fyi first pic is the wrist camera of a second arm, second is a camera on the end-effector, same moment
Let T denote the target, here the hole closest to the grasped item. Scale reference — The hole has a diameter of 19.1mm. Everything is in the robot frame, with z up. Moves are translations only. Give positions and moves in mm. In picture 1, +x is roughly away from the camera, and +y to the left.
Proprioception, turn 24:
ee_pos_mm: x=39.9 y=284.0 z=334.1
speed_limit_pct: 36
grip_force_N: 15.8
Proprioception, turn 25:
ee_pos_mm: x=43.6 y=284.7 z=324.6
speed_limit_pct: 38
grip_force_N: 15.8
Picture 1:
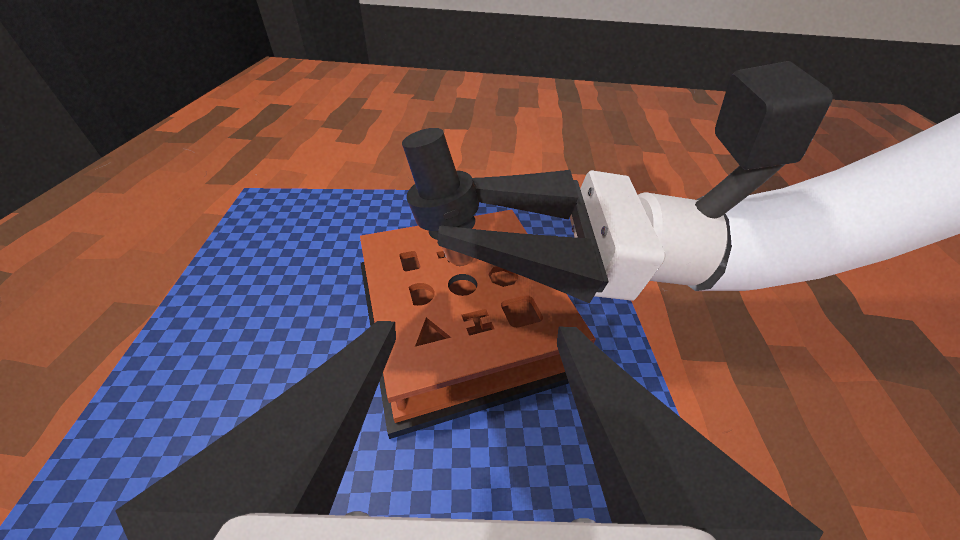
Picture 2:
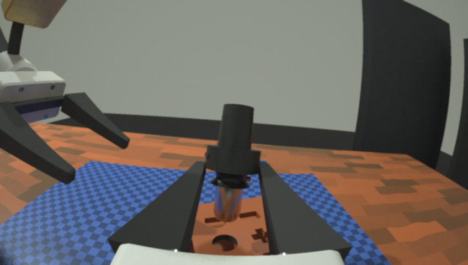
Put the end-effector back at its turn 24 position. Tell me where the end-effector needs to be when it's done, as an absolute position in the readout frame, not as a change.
x=39.9 y=284.0 z=334.1
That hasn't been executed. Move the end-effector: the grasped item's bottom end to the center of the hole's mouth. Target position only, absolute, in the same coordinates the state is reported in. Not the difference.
x=43.8 y=284.7 z=301.1
